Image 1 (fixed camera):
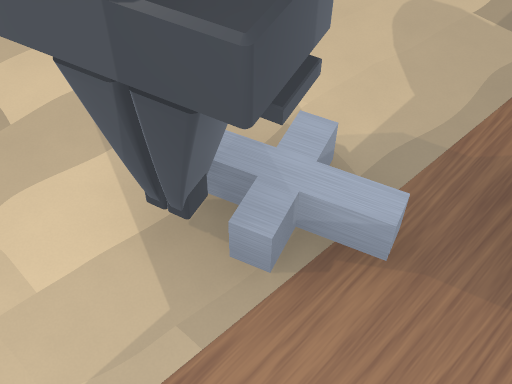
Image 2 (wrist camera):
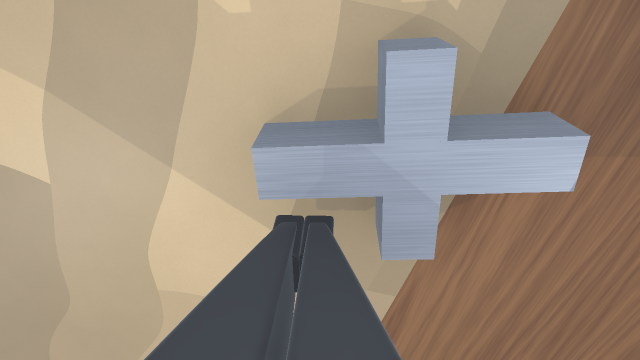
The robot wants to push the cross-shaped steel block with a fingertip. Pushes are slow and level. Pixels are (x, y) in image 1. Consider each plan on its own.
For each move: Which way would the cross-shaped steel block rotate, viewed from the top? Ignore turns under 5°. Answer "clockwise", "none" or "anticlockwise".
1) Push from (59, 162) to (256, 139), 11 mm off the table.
clockwise
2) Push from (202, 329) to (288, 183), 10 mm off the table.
none
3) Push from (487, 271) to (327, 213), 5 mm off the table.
none
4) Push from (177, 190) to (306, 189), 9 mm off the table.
none
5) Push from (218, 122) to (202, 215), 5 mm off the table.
anticlockwise
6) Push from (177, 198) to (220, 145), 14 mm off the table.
clockwise
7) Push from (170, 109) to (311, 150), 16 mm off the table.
clockwise
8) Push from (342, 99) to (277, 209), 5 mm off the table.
none
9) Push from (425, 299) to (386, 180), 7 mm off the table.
anticlockwise
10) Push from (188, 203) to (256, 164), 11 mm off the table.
clockwise
